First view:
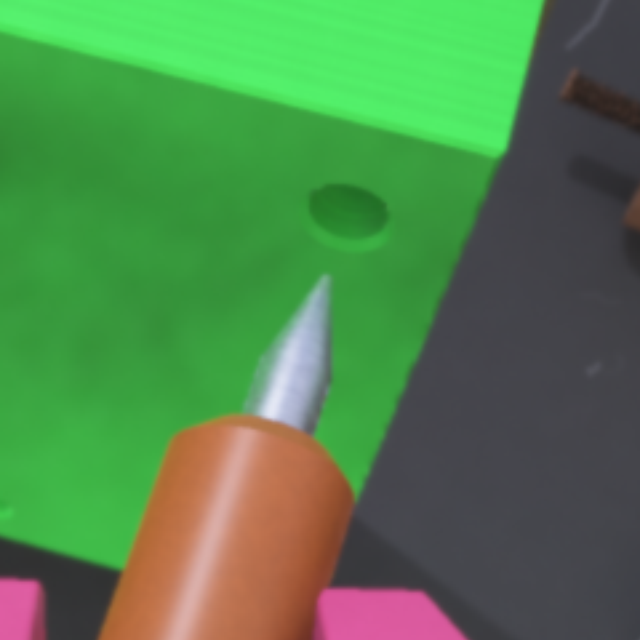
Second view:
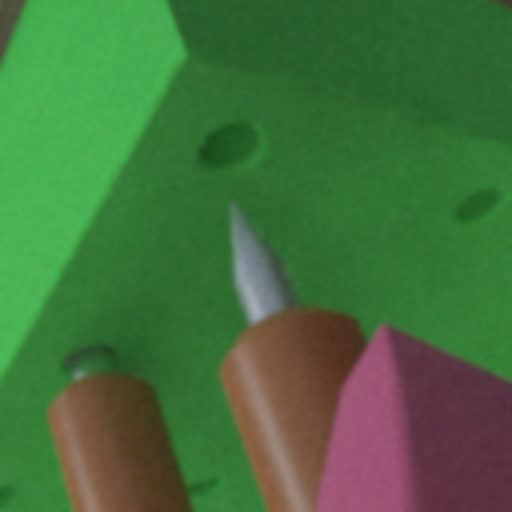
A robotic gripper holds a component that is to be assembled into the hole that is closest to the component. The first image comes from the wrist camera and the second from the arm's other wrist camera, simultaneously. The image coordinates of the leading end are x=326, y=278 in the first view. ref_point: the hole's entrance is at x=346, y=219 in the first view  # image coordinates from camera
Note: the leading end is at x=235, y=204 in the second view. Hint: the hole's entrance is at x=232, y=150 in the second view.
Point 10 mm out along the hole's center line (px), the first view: x=311, y=336
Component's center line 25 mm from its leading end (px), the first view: x=216, y=608
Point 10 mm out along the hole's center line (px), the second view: x=265, y=237
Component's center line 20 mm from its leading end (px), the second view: x=309, y=400
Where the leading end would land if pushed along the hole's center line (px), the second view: x=213, y=147
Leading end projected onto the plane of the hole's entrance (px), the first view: x=349, y=199

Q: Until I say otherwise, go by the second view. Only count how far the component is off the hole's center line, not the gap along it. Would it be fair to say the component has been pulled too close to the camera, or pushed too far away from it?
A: pulled

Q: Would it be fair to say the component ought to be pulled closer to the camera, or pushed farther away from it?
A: pushed

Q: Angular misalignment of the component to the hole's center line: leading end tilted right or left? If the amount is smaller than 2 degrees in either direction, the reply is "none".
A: none

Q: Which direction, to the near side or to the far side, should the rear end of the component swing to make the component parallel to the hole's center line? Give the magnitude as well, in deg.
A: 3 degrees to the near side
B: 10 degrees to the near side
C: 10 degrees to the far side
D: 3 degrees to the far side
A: A

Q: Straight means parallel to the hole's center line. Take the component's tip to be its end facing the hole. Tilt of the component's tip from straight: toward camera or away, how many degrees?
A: Toward, 3°

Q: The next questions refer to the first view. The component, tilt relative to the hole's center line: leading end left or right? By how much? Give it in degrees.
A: Right, 2 degrees

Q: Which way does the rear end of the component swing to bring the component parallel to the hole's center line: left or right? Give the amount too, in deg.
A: Right, 2 degrees
